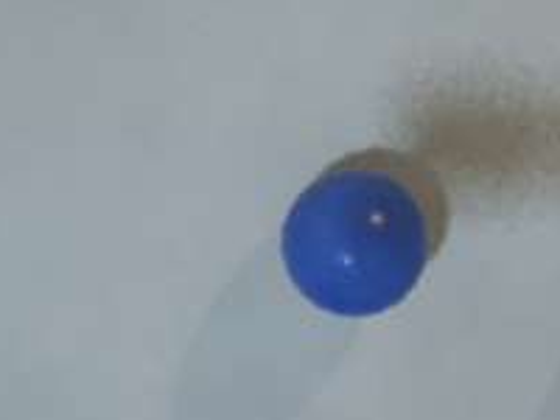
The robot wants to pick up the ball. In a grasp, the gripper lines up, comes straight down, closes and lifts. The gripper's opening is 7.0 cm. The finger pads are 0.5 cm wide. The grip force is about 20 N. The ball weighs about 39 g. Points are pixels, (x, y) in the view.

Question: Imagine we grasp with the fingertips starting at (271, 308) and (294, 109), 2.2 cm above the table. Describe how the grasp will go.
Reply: A finger catches its edge, and pushes it aside.
